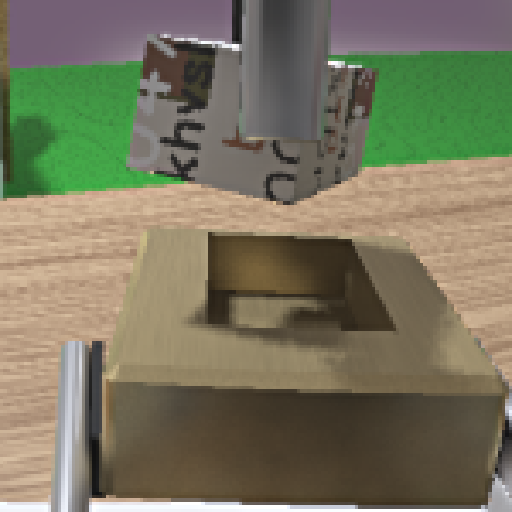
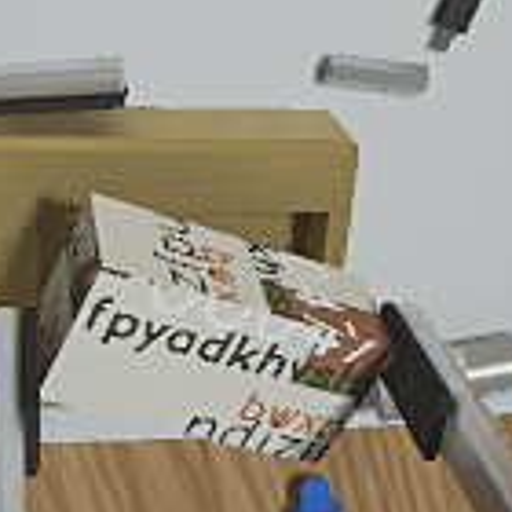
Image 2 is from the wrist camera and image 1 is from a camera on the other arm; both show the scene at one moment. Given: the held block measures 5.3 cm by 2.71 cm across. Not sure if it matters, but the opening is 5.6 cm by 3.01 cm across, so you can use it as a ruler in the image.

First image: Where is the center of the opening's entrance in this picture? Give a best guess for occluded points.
(289, 275)
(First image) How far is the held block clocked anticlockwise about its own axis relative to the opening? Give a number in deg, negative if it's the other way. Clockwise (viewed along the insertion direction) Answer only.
-20
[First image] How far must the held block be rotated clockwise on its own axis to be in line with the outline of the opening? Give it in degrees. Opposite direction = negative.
-20
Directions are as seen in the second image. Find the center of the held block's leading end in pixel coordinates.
(199, 297)
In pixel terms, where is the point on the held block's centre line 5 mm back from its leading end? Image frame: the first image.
(262, 144)
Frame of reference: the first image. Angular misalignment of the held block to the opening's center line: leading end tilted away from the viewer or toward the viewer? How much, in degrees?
3 degrees toward
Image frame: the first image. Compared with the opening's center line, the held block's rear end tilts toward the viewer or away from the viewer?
Away
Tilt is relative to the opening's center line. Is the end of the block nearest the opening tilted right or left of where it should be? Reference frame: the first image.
left
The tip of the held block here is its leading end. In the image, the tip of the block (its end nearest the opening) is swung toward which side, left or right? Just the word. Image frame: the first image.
left
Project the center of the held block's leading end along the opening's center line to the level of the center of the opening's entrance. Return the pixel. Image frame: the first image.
(251, 273)
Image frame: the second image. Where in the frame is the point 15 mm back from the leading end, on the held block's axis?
(214, 351)
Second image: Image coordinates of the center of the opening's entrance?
(181, 283)
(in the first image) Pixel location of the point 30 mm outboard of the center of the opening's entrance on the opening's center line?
(299, 111)
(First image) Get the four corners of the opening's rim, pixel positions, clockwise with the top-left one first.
(208, 232), (350, 238), (397, 332), (206, 324)
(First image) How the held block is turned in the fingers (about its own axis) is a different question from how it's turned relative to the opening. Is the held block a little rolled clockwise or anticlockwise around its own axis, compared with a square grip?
Clockwise
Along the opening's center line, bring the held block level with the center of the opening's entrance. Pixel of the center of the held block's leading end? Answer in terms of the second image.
(186, 250)
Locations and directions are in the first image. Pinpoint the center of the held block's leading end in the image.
(257, 171)
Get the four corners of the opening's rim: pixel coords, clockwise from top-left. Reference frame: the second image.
(38, 211), (329, 212), (310, 346), (37, 348)
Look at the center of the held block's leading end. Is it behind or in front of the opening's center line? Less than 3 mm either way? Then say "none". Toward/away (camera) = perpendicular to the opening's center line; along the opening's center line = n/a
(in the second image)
In front
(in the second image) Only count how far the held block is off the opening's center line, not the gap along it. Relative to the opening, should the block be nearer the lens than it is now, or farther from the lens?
Farther
